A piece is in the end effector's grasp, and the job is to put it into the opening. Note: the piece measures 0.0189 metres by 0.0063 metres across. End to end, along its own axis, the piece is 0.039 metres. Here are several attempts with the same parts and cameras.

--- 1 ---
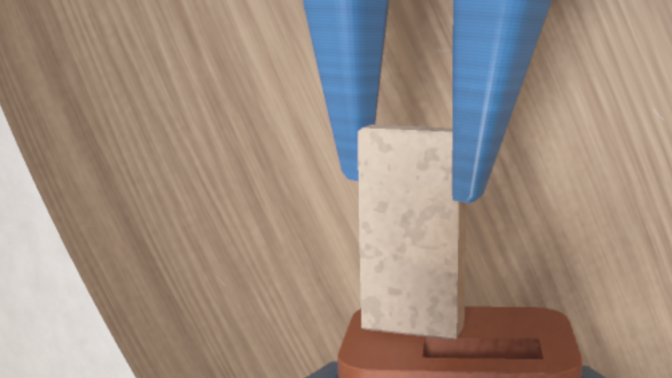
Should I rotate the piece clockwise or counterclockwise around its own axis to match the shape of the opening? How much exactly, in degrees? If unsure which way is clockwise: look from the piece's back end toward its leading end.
counterclockwise, 13 degrees
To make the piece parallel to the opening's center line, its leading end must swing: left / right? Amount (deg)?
0 degrees
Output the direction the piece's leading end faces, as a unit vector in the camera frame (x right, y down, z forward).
[-0.02, 0.97, 0.25]
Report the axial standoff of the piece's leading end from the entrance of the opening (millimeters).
1 mm

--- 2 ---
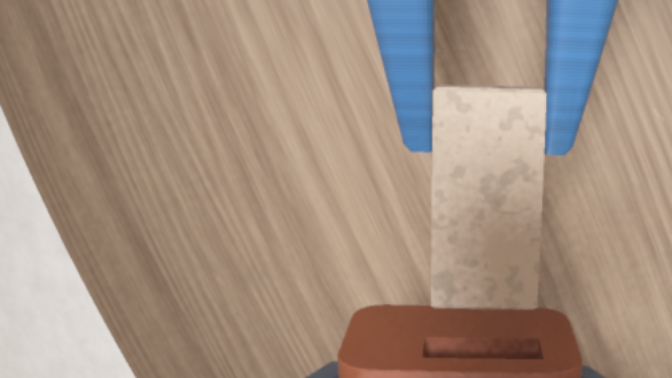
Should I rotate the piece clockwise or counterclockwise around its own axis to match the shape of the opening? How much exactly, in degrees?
0 degrees
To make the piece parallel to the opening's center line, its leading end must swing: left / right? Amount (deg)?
0 degrees
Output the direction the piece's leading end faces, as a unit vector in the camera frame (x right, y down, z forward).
[-0.02, 0.97, 0.25]
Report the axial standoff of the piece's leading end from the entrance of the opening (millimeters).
9 mm

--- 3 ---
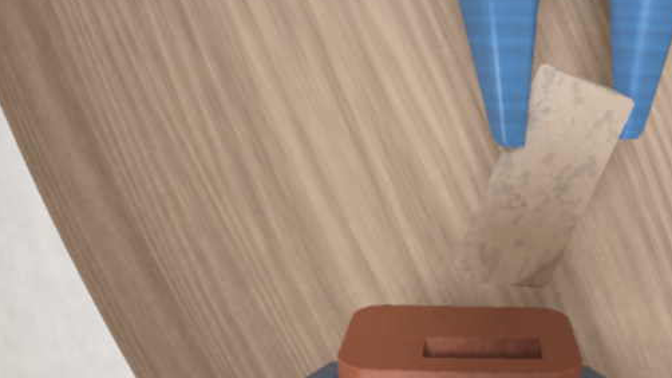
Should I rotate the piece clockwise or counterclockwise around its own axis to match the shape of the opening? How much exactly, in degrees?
clockwise, 36 degrees
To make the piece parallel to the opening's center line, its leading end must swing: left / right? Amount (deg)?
right, 22 degrees
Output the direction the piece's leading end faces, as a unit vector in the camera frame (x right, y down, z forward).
[-0.39, 0.88, 0.29]
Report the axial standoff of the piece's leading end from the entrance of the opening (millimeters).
13 mm

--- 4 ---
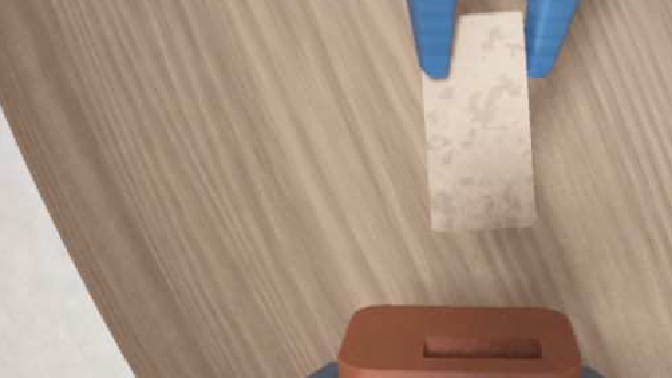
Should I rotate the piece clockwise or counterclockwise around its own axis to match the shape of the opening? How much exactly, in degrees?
counterclockwise, 7 degrees
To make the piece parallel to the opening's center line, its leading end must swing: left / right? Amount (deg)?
left, 5 degrees
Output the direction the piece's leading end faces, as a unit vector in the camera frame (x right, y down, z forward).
[0.06, 1.00, 0.06]
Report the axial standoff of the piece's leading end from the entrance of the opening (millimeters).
22 mm

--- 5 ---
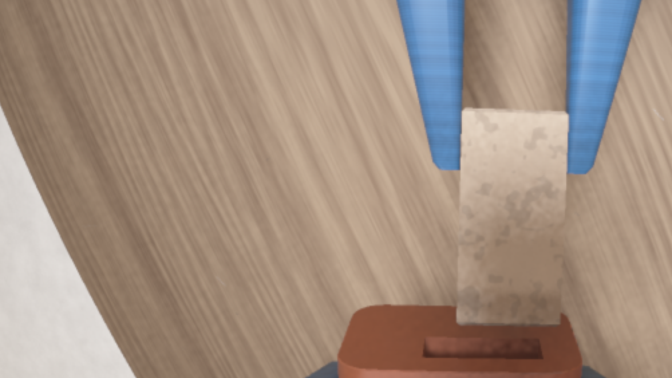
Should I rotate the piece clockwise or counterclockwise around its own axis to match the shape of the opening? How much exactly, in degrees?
0 degrees
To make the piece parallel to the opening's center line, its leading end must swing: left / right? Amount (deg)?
0 degrees
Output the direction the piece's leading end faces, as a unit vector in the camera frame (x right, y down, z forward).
[-0.03, 0.99, 0.10]
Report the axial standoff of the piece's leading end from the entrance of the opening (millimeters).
5 mm

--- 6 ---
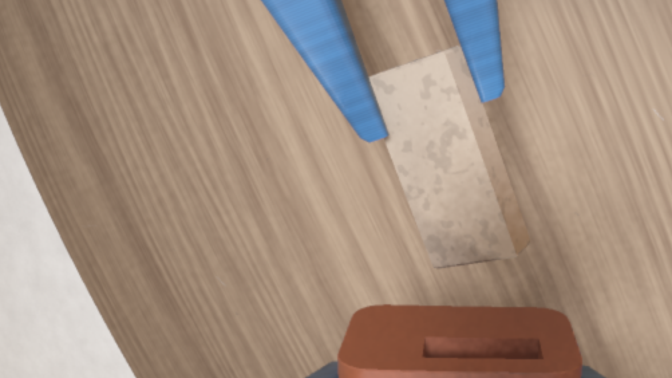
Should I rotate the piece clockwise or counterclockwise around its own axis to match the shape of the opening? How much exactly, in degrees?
counterclockwise, 30 degrees
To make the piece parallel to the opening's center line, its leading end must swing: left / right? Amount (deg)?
left, 21 degrees
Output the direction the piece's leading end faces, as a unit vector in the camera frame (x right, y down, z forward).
[0.33, 0.91, 0.25]
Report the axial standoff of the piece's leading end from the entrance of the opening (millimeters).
15 mm

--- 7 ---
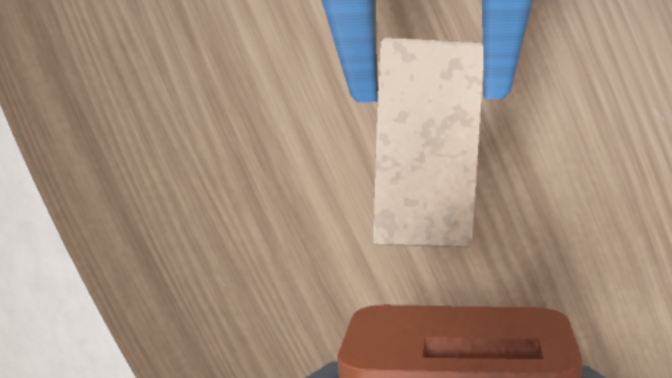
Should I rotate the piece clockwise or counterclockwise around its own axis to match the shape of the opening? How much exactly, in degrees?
clockwise, 7 degrees
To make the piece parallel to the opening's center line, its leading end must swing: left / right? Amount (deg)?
right, 2 degrees
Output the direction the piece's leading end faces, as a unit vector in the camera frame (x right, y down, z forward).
[-0.06, 0.97, 0.25]
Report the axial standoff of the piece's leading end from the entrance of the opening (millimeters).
16 mm

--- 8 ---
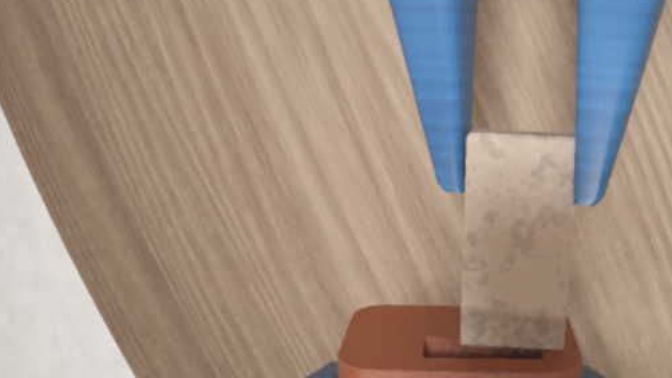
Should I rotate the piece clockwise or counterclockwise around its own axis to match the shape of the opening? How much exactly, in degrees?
counterclockwise, 4 degrees
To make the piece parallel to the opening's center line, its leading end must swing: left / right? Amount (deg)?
right, 1 degree
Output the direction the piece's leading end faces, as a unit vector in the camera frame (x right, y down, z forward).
[-0.03, 0.97, 0.25]
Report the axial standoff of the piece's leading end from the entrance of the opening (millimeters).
1 mm
